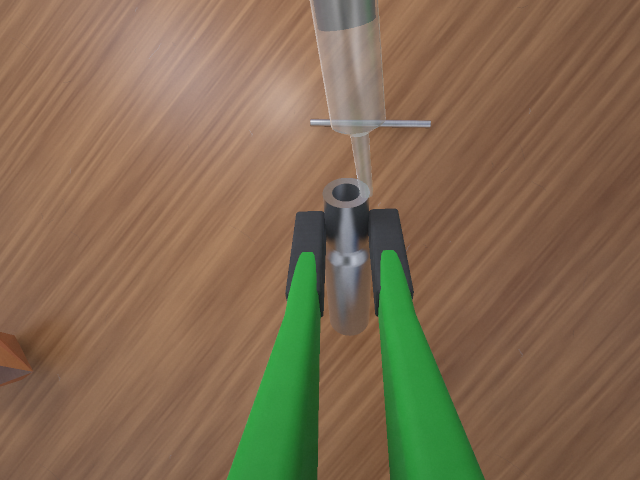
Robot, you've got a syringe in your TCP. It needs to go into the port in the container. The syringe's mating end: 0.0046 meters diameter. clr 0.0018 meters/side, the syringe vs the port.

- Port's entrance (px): [346, 192]
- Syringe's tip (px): [366, 194]
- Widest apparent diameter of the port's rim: 28 px
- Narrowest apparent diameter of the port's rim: 18 px
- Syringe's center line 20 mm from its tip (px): [358, 127]
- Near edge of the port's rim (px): [345, 201]
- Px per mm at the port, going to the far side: 2.2
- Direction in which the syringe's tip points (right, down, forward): [0.18, 0.74, 0.65]
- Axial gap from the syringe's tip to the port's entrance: 2.9 mm
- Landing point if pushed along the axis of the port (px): [366, 201]
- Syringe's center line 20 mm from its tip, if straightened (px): [368, 129]
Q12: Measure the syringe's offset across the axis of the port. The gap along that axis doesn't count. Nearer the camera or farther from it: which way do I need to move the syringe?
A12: Farther from it.
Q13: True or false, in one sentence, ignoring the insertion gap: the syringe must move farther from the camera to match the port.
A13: True, it must move farther from the camera.
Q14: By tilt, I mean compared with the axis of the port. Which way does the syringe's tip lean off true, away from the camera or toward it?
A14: Toward
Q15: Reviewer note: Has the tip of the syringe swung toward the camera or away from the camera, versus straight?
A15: The tip has swung 5° toward the camera.
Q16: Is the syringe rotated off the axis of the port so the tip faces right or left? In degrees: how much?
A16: Right, 7°
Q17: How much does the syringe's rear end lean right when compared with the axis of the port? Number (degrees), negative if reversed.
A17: -7
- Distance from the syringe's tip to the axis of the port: 7.4 mm
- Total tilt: 8°
